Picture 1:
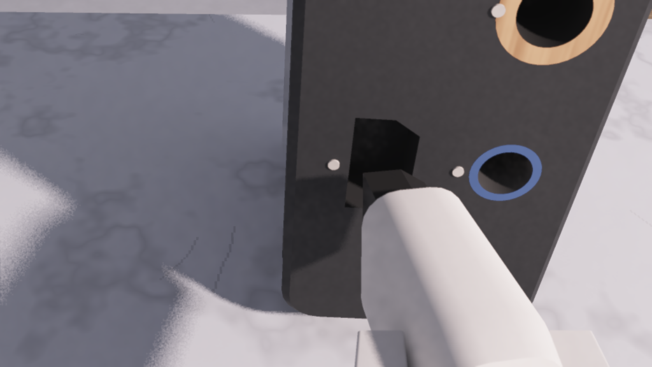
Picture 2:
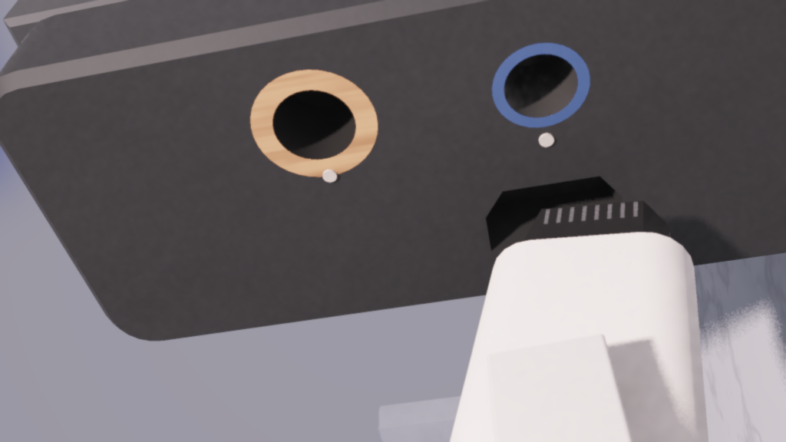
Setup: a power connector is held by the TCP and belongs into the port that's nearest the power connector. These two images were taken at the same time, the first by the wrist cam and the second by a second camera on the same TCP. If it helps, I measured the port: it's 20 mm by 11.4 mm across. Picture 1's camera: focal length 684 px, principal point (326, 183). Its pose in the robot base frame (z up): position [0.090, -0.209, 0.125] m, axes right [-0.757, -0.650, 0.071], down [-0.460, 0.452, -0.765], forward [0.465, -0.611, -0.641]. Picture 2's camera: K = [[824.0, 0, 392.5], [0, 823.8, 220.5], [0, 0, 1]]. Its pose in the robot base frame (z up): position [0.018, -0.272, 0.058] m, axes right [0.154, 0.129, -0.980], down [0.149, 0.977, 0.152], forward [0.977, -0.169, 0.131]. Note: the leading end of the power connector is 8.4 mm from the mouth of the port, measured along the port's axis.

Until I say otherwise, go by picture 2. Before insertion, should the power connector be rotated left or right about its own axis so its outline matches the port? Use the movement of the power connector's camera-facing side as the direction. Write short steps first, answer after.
Across its tip, its midline runs from (527, 241) to (669, 231)
Matched to the port, that would run from (526, 237) to (670, 235)
So it's rolled about 4° left
Final answer: Right
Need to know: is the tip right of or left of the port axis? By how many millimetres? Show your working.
Tip at (596, 236), port at (553, 213)
Gap along the axis ≈ 8.4 mm
Pushed straight in, it lands at (585, 198)
Its miss has a component of 34.6 px right
Scale that way ≈ 6.96 px/mm
Offset = 34.6 / 6.96 = 5.0 mm
Final answer: 5.0 mm right
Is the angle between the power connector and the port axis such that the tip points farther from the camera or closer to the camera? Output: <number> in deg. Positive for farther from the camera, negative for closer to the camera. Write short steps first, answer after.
Tip at (596, 236)
10 mm back along its center line: (592, 279)
If it were straight, that would be at (610, 287)
The difference has a component of 9.5 px closer to the camera
At about 5.44 px/mm, that's 9.5 / 5.44 = 1.7 mm
Its rear end leans asin(1.7 / 10) = 10° that way, so its tip points farther from the camera
Final answer: +10
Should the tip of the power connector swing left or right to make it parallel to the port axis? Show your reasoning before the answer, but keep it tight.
Tip at (596, 236)
10 mm back along its center line: (592, 279)
If it were straight, that would be at (610, 287)
The difference has a component of 15.7 px left
At about 7.99 px/mm, that's 15.7 / 7.99 = 2.0 mm
Its rear end leans asin(2.0 / 10) = 12° that way, so its tip points right
Final answer: Left
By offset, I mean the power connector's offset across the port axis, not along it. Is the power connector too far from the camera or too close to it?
Too close to the camera, by 1.3 mm.
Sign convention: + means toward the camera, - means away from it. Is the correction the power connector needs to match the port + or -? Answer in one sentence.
The correction is -.
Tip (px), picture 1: (392, 219)
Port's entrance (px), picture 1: (381, 166)
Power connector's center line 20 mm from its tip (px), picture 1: (426, 289)
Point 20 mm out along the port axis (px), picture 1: (389, 247)
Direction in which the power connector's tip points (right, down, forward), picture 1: [-0.16, -0.46, 0.87]
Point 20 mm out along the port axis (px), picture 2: (576, 312)
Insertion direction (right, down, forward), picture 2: [0.00, -0.64, 0.76]
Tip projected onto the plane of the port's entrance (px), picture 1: (389, 187)
